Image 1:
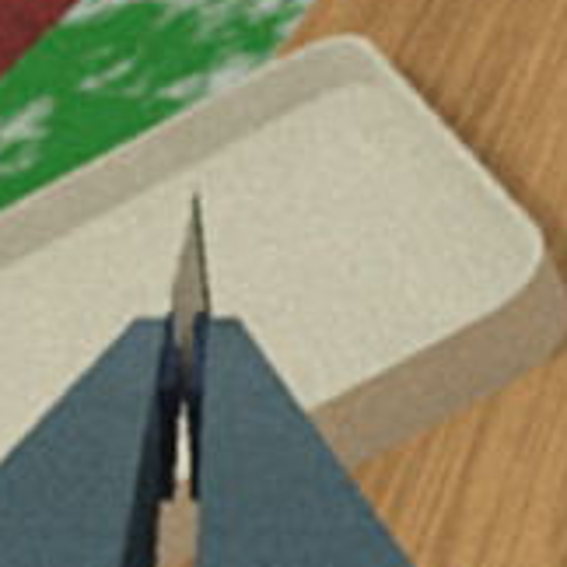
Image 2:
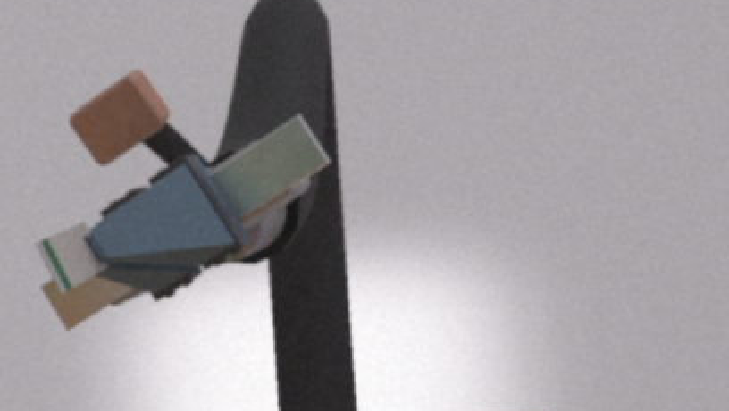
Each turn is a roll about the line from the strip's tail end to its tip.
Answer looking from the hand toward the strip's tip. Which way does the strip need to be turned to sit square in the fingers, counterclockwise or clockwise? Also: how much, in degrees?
6 degrees clockwise

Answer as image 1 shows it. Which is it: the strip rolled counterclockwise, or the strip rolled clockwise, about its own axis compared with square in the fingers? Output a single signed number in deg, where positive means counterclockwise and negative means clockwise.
6

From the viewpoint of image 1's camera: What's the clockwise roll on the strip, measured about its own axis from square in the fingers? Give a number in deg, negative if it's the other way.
-6

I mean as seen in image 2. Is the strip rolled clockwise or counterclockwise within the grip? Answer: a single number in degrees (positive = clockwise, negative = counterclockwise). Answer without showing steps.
6
